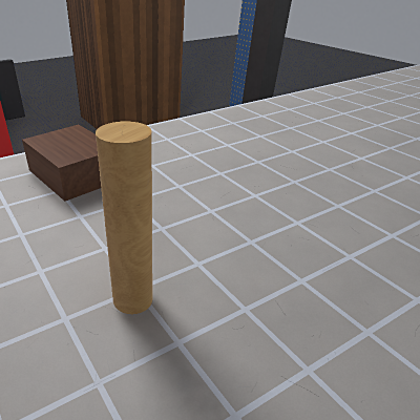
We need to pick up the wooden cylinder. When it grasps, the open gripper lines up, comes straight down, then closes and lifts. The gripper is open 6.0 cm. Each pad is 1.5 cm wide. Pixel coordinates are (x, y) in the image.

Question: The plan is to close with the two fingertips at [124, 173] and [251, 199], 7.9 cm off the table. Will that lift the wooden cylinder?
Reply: No
